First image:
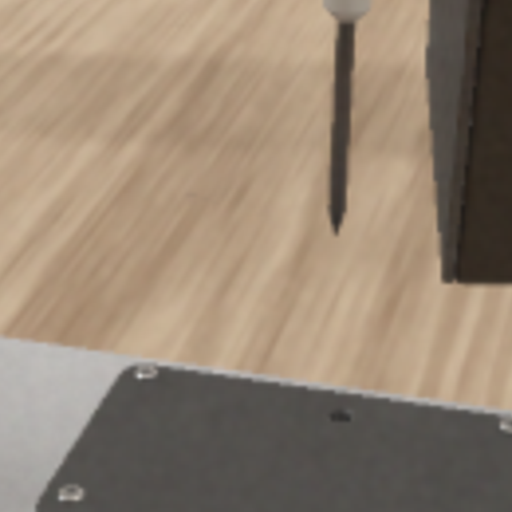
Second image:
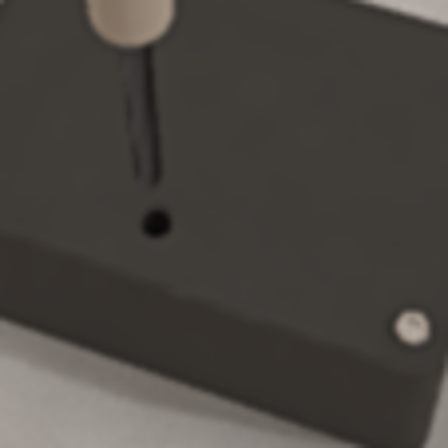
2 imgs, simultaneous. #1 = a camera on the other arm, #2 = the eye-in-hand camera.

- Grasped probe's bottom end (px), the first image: (335, 236)
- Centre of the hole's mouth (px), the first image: (339, 414)
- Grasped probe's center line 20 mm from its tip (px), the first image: (341, 127)
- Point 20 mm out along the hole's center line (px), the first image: (344, 313)
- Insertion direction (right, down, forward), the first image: [-0.03, 0.90, 0.43]
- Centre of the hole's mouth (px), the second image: (156, 221)
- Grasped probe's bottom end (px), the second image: (150, 190)
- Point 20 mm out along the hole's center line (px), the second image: (151, 147)
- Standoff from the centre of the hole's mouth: 29.5 mm
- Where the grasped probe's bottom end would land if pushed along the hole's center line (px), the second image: (158, 299)
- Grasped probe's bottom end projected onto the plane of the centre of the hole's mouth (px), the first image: (328, 383)
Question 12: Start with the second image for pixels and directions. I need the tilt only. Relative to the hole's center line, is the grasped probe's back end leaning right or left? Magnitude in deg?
1 deg left
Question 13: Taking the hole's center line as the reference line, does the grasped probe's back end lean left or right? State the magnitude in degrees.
1 deg left
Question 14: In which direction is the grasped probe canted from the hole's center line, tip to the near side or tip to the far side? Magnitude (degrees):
3 deg to the far side
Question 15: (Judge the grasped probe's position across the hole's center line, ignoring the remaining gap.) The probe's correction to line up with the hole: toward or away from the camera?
Away
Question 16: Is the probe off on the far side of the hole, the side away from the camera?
No
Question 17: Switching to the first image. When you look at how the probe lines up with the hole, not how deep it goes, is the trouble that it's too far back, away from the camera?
Yes
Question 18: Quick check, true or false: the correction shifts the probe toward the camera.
True
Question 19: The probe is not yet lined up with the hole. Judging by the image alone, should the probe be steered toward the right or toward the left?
Toward the right
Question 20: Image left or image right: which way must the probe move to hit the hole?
Image right
